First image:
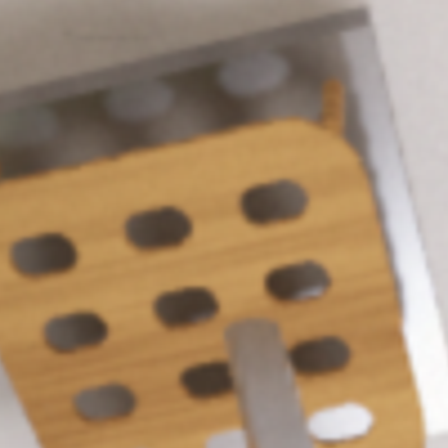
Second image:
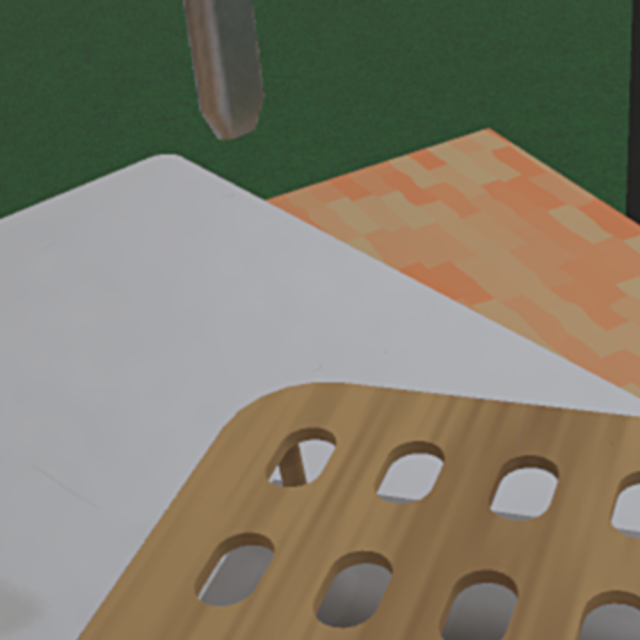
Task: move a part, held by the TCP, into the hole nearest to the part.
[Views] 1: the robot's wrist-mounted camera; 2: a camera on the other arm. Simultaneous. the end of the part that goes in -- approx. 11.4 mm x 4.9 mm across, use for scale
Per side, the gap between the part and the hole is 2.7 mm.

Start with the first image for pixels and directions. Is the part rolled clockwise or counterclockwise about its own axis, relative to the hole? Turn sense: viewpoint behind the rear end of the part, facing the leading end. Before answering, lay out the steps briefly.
Across its leading end, its midline runs from (233, 327) to (266, 323)
Matched to the hole, that would run from (233, 330) to (266, 320)
So it's rolled about 11° clockwise
Final answer: clockwise
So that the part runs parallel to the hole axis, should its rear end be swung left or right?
left
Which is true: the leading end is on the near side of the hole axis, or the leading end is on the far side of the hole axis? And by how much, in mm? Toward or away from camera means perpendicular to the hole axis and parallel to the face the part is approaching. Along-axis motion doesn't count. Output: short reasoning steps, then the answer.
The first image: leading end at (250, 325), hole at (273, 203)
The second image: leading end at (236, 133), hole at (301, 456)
Let g be the gap along the axis, d the offset away from the first image's camera, and s the offset to the right in the first image
s ≈ -1.4 mm
In the first image it looks 24.1 mm out along the axis: 0.35 g + 0.94 d + 0.01 s = 24.1
In the second image it looks 46.0 mm out along the axis: 0.78 g - 0.5 d + 0.37 s = 46.0
Solving: g = 61.4 mm, d = 2.8 mm
Final answer: far side, 2.8 mm
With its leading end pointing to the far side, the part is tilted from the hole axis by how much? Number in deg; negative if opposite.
+5
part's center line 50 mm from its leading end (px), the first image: (277, 435)
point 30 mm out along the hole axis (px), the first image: (266, 253)
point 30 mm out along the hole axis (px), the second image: (270, 312)
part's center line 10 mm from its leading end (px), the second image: (226, 57)
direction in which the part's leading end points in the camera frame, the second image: [0.05, 0.84, 0.54]
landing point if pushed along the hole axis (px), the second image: (306, 466)
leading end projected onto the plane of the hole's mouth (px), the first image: (265, 213)
